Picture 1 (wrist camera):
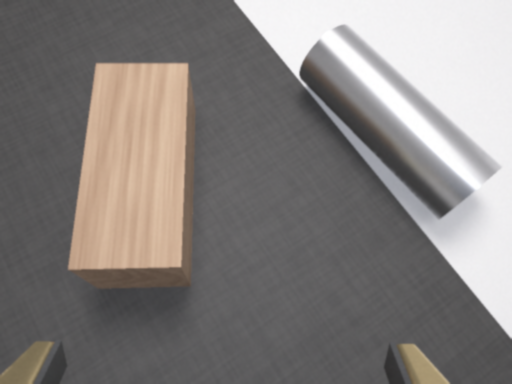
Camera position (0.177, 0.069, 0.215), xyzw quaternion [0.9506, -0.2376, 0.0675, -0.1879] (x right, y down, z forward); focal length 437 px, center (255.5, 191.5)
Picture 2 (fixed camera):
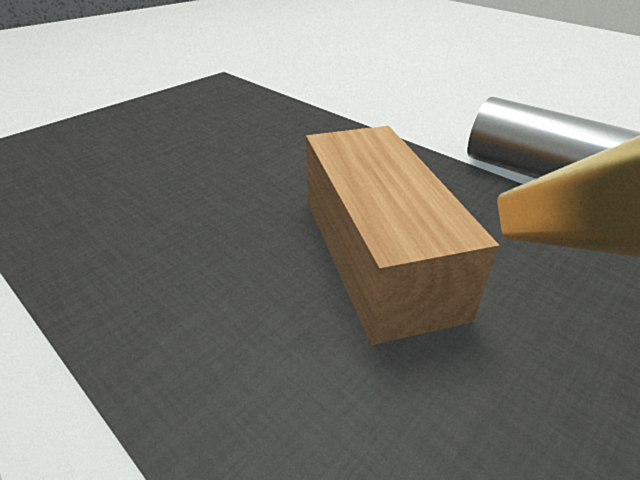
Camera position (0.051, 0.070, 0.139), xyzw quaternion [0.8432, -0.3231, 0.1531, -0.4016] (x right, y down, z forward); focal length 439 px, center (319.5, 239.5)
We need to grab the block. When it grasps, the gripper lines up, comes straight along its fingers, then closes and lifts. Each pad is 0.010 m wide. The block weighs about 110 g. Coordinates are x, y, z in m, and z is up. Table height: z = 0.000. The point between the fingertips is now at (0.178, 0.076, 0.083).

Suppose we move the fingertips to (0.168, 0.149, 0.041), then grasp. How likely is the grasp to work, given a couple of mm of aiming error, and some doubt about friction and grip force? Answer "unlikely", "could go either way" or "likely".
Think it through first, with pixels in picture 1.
Open fingertips: (20, 204) and (238, 208)
Their height above the table: 0.041 m
Way in: clear.
The fingers overlap it by 0.005 m from their tips.
Width at the pads: 0.044 m
Once gripped, the pads press on it head-on.
Weight: about 110 g
Center of mass: (143, 174)
The pads can hold that.
Answer: likely

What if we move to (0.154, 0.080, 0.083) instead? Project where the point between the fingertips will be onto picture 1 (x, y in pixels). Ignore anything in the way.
(144, 382)

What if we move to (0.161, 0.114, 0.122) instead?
(75, 219)

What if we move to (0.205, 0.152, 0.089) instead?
(198, 102)

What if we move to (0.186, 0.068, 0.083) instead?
(265, 363)

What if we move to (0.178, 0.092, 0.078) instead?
(203, 303)
